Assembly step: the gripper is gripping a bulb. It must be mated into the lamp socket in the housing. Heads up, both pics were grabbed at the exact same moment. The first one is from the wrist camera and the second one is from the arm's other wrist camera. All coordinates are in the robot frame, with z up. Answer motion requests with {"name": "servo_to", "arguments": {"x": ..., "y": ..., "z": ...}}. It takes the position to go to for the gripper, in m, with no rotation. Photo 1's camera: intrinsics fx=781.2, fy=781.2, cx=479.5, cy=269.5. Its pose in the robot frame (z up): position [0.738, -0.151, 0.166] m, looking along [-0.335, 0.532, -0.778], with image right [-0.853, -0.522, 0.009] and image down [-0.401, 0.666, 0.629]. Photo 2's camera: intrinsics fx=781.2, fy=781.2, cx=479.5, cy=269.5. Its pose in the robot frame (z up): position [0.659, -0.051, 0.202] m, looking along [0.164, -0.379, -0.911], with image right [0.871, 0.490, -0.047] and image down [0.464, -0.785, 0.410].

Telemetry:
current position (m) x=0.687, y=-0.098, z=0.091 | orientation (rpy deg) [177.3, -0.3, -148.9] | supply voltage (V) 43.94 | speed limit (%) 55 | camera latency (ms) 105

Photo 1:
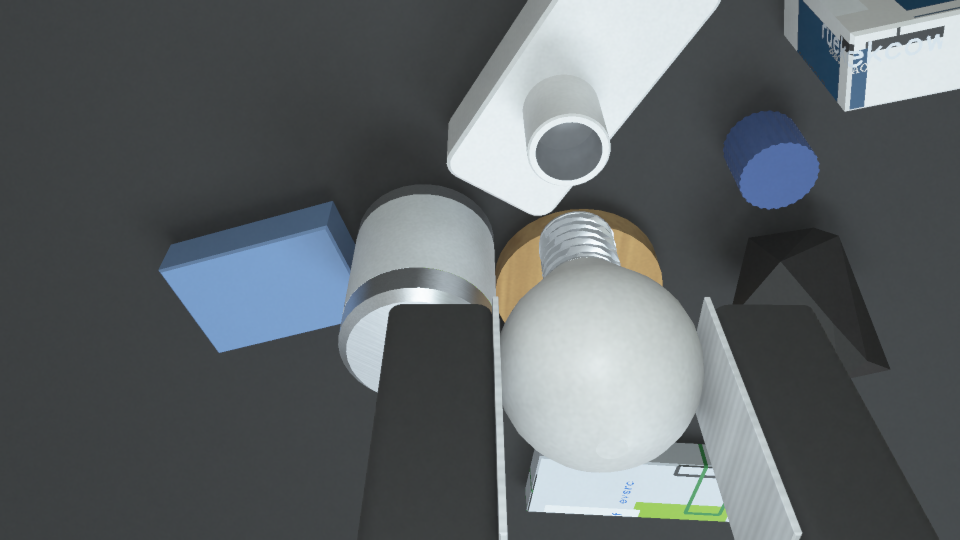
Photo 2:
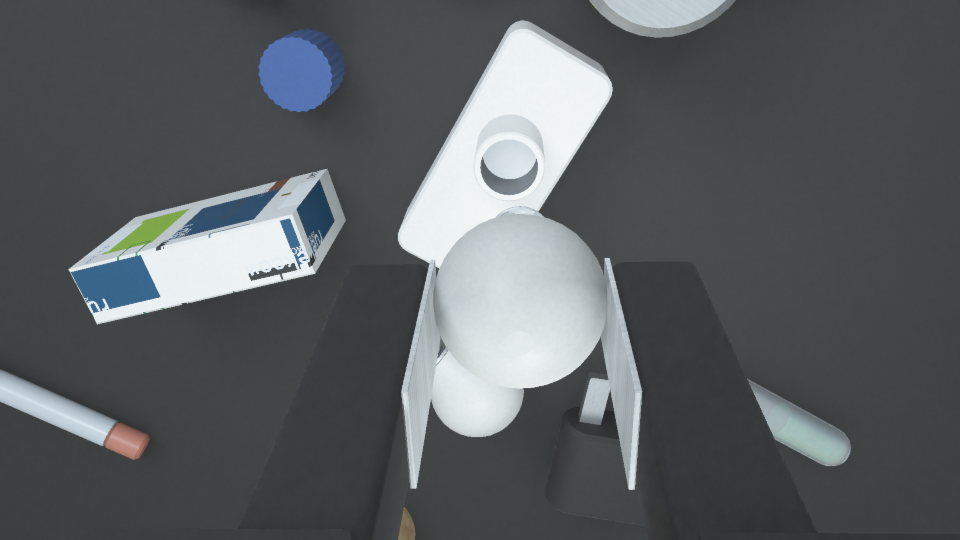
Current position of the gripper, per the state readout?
x=0.687, y=-0.098, z=0.091
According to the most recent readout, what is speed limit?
55%
